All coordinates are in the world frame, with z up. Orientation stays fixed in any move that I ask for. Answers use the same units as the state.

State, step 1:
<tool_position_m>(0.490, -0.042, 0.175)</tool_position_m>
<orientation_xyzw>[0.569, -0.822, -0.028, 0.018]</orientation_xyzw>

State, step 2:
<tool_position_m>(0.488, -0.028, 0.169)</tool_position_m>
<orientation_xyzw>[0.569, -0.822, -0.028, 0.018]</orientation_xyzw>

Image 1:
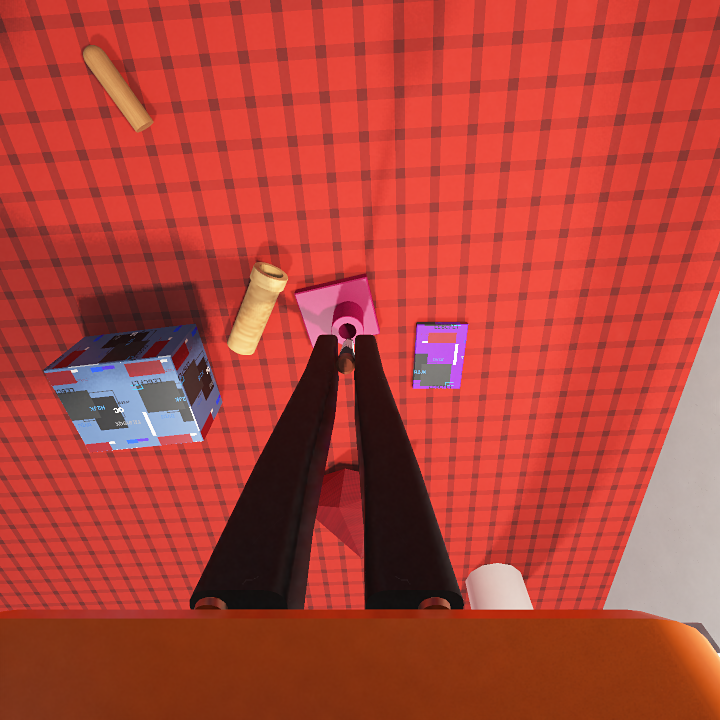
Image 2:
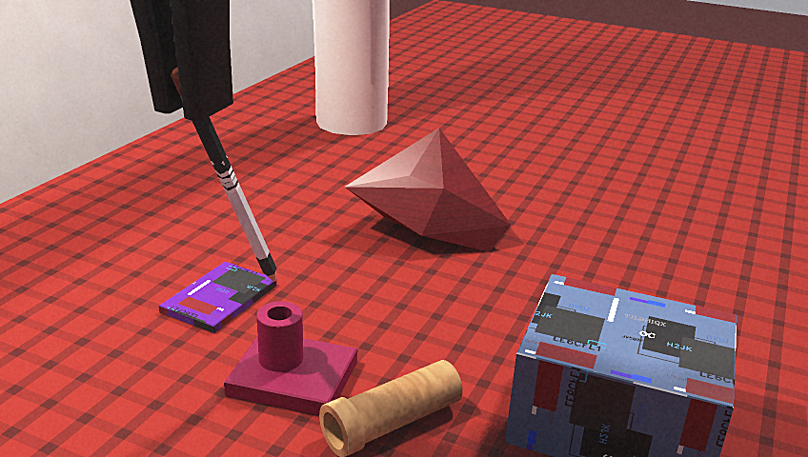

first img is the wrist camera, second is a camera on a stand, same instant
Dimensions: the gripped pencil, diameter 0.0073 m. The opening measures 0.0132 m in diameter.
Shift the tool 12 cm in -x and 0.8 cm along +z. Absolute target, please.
(0.368, -0.028, 0.177)

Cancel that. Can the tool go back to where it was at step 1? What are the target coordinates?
(0.490, -0.042, 0.175)

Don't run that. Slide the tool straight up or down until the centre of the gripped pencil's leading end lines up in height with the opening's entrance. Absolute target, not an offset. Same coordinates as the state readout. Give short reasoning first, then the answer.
Now at (0.488, -0.028, 0.169)
Move by (0.000, 0.000, -0.018)
x: 0.488 + 0.000 = 0.488
y: -0.028 + 0.000 = -0.028
z: 0.169 - 0.018 = 0.151
Answer: (0.488, -0.028, 0.151)
